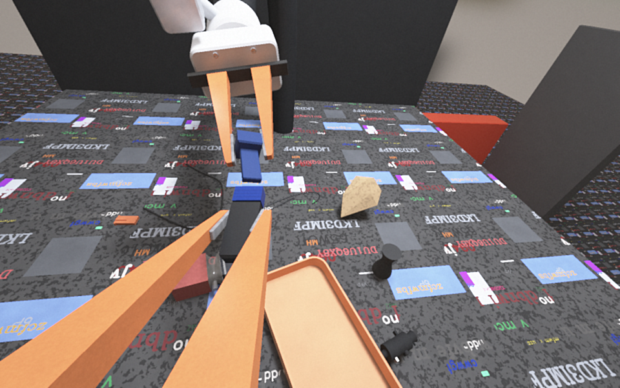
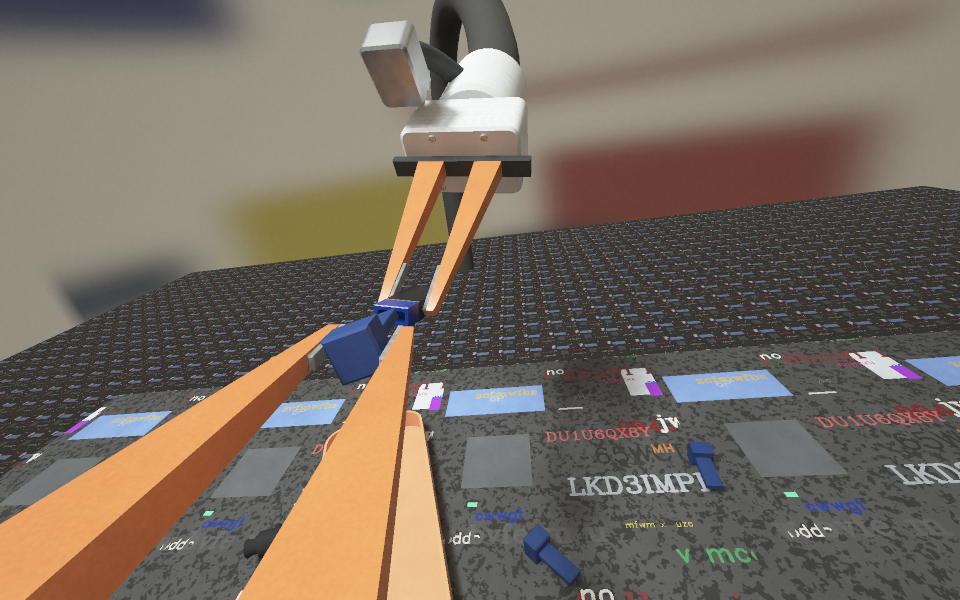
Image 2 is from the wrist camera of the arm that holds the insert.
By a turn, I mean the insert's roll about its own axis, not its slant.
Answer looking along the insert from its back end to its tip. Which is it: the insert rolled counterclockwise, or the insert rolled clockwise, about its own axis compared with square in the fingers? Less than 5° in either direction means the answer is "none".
counterclockwise

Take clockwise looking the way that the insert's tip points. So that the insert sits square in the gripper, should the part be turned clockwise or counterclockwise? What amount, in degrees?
clockwise, 22°

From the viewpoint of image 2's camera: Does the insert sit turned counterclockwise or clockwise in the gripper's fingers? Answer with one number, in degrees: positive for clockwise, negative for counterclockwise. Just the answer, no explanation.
-22
